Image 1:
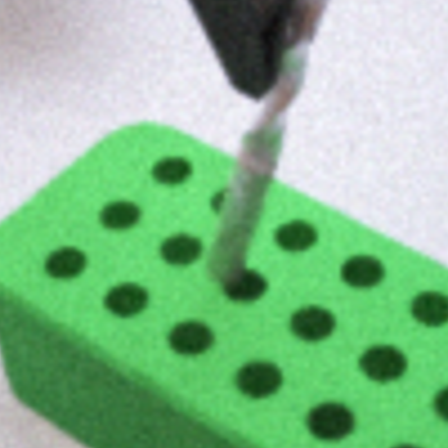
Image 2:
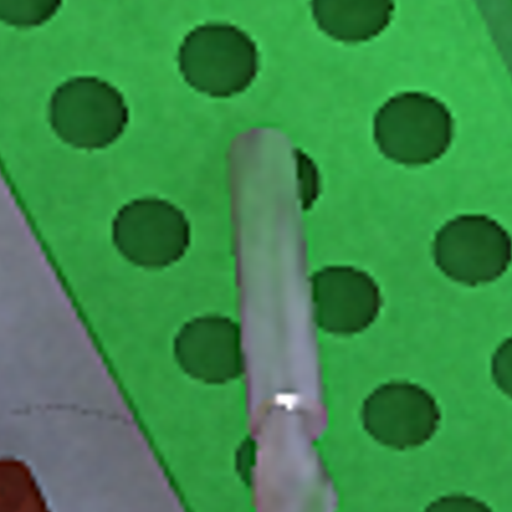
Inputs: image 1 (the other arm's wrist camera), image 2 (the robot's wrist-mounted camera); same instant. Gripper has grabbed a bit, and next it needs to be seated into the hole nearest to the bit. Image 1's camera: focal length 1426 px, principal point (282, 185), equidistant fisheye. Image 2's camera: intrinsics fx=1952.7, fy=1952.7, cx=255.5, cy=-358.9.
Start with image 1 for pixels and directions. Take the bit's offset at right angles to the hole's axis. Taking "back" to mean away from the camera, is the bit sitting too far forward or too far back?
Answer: too far back
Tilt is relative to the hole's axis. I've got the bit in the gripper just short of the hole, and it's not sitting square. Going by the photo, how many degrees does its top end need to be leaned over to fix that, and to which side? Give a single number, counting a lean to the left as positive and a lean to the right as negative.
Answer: 12°
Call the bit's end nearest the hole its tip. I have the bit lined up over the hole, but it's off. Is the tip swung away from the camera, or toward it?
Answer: Away from the camera.
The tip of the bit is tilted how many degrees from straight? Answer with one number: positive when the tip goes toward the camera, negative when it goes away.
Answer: -10°
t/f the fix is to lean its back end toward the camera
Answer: false
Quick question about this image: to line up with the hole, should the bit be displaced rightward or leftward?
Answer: It should be displaced rightward.
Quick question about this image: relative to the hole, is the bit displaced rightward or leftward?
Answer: It's displaced leftward.
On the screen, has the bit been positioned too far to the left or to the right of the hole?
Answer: It has been positioned too far to the left.
